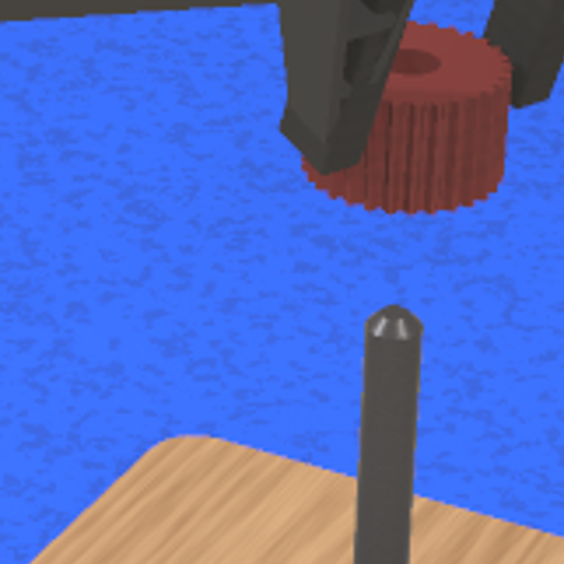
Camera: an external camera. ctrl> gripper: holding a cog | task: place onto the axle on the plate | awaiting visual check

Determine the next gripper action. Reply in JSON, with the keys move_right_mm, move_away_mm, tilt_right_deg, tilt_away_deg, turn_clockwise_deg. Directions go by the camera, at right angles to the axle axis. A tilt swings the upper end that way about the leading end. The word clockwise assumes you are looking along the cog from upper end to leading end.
{"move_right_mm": 0.0, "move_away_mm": 0.0, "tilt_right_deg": 0, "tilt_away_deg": 0, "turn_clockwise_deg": 0}
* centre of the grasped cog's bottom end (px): (403, 169)
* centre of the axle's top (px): (394, 312)
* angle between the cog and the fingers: 19°
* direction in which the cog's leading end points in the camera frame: [-0.08, 0.87, 0.48]
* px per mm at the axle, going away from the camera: 3.9
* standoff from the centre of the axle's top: 19.8 mm
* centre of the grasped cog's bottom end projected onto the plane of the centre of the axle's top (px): (395, 312)
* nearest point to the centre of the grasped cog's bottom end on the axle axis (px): (402, 169)
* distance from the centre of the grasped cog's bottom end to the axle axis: 0.0 mm
